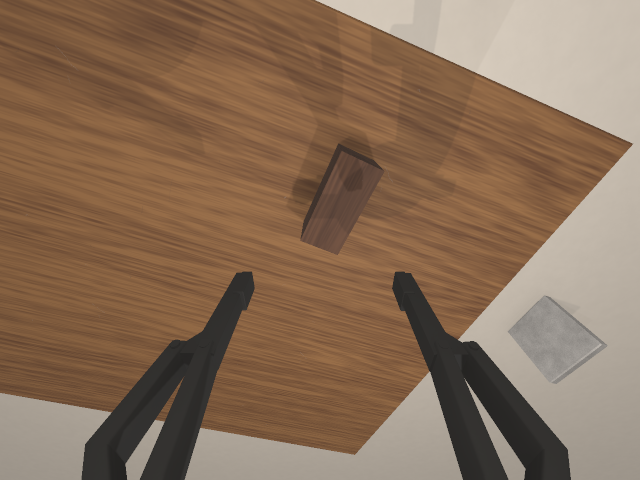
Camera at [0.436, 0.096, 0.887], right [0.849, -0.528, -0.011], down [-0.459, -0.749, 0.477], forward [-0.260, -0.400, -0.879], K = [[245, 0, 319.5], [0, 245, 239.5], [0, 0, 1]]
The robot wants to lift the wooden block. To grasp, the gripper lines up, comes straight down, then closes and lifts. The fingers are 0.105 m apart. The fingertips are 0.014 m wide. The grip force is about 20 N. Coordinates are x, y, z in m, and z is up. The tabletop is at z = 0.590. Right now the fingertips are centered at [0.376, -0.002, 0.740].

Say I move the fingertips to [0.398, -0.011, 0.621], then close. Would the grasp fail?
No.
